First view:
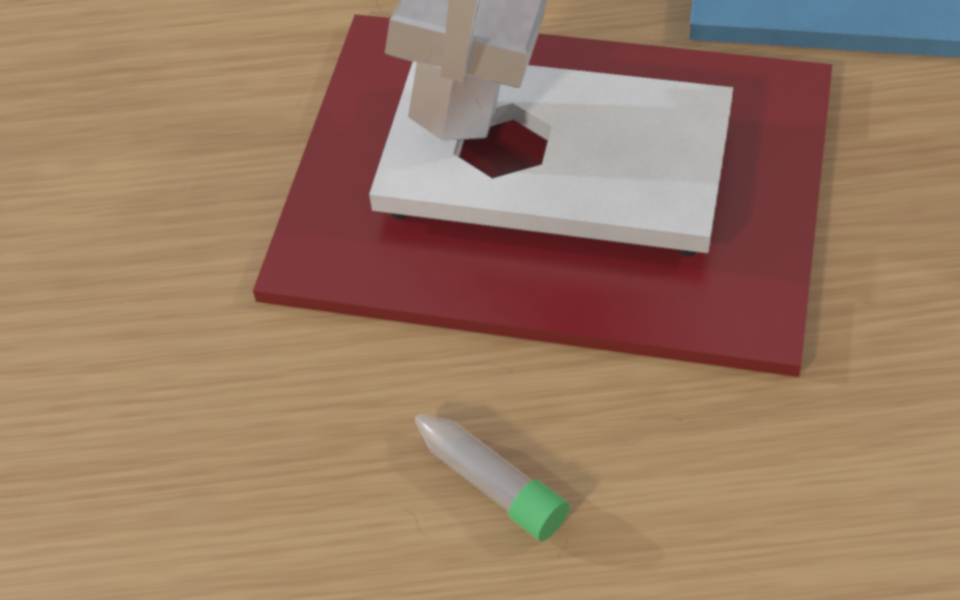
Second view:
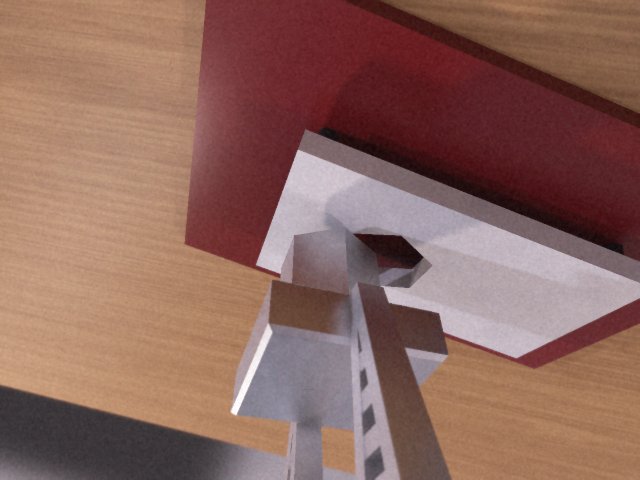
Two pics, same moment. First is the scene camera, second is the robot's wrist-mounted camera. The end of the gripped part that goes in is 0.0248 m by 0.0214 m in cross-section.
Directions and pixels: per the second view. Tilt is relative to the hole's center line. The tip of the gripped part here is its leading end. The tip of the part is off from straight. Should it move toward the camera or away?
toward

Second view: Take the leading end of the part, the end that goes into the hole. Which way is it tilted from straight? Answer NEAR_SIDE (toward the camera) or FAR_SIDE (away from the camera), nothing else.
FAR_SIDE

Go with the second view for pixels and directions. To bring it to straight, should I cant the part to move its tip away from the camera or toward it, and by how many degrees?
Tip toward the camera, 11°

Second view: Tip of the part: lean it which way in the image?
Right

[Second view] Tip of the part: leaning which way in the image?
Left

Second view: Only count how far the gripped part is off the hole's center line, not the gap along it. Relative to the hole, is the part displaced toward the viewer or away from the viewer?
Toward the viewer

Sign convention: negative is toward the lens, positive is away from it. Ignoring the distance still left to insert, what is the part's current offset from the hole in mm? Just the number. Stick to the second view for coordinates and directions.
-4.3

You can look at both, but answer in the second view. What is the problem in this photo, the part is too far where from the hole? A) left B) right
A

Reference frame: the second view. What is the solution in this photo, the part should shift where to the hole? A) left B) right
B

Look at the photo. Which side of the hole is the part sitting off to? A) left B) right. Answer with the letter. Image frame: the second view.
A
